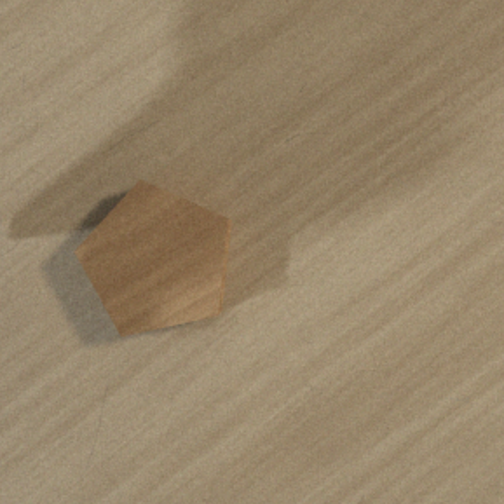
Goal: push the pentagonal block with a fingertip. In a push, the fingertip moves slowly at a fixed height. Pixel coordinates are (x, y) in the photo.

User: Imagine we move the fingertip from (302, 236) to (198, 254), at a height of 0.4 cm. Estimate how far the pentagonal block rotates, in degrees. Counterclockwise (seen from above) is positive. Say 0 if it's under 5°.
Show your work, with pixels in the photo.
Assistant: In the photo, it goes mostly left.
The center of mass is at (160, 259).
The push's line passes through the center of mass.
Pushing left, through the center of mass, slides it with almost no turn.
Answer: 0
